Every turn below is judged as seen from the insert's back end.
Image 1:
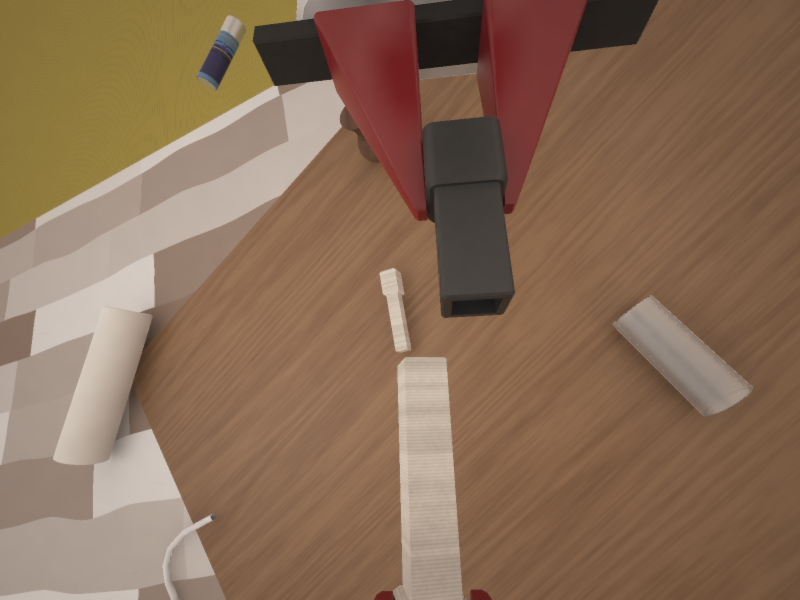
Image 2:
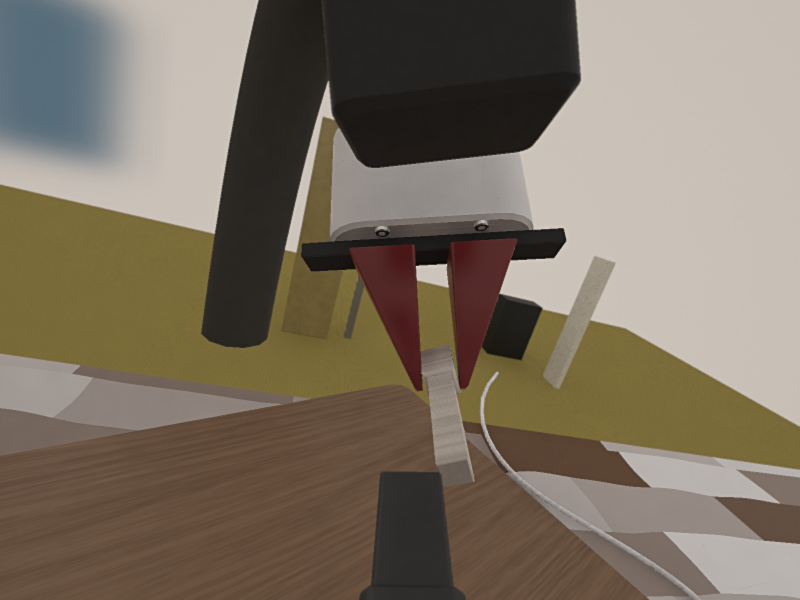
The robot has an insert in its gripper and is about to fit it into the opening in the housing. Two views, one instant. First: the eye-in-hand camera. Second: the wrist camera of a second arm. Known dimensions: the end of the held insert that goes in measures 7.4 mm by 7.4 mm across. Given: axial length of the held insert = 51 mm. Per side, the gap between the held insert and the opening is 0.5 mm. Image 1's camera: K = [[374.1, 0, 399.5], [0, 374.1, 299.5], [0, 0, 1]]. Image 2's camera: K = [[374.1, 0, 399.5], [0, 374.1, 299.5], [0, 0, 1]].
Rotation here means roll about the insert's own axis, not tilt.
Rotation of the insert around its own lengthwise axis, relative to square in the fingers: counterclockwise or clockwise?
clockwise
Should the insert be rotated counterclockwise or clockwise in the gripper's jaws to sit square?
counterclockwise
